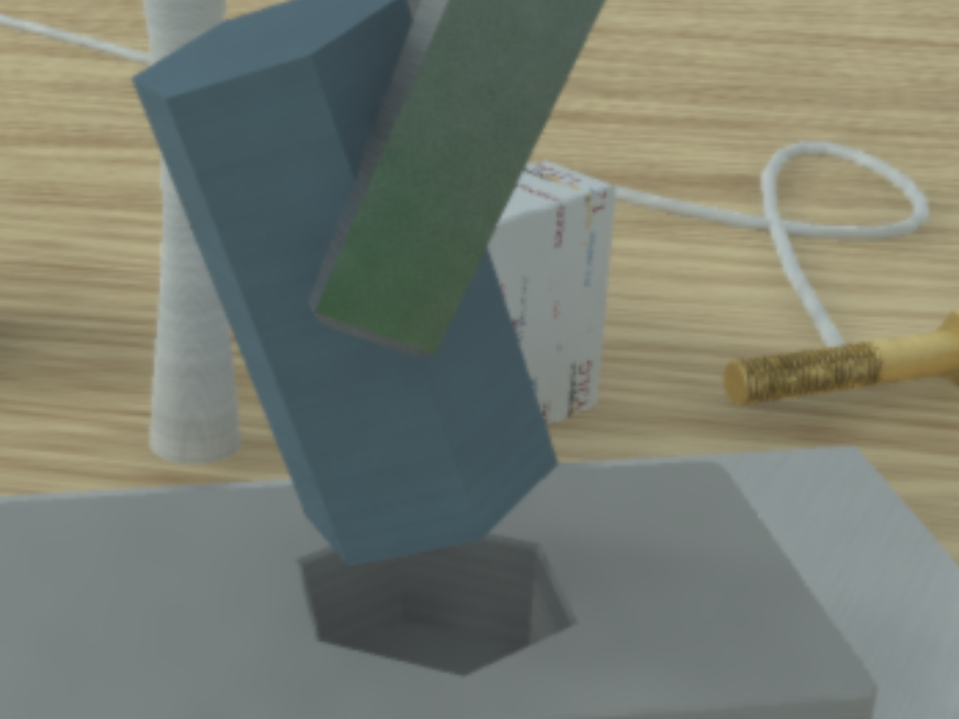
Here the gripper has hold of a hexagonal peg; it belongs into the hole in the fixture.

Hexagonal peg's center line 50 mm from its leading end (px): (316, 182)
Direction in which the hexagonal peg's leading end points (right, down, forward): [0.34, 0.85, 0.39]
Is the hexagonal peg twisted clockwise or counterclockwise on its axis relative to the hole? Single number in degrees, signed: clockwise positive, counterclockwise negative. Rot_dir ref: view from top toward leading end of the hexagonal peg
-12
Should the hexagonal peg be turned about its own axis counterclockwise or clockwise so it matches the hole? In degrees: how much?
Clockwise, 12°
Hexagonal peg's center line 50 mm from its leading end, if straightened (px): (442, 165)
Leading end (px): (429, 490)
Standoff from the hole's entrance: 14 mm
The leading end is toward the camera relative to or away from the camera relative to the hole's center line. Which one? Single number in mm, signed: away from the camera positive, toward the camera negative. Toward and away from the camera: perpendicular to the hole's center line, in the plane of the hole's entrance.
5
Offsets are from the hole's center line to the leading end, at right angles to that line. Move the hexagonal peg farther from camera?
No
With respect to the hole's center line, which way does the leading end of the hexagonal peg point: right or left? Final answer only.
Right
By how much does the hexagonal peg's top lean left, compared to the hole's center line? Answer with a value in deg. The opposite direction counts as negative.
20
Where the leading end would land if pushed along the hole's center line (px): (425, 570)
